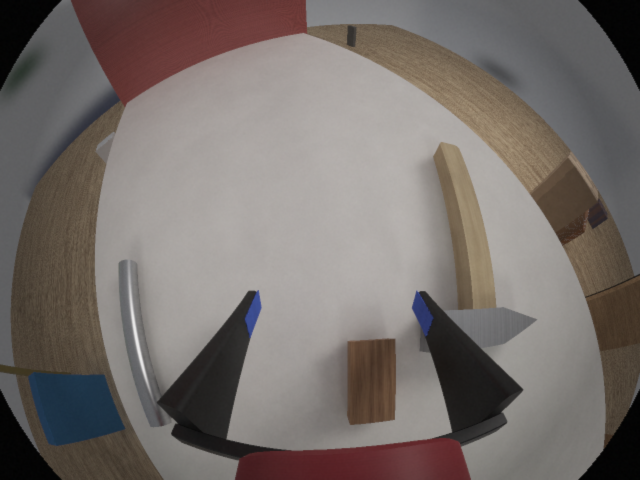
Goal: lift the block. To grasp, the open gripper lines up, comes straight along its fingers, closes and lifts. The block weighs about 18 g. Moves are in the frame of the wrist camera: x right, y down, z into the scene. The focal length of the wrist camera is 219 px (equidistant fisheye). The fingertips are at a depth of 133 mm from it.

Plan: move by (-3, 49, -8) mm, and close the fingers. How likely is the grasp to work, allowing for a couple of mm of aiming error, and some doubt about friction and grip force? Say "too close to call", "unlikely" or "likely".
likely

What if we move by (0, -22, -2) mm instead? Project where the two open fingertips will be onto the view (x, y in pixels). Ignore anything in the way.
(258, 265) and (416, 266)

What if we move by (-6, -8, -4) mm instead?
(249, 287) and (409, 288)

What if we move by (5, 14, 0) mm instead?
(268, 319) and (418, 318)

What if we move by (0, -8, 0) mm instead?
(259, 286) and (414, 287)

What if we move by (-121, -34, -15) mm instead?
(116, 245) and (218, 249)

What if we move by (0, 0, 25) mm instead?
(269, 290) and (400, 291)

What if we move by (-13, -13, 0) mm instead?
(240, 279) and (397, 281)
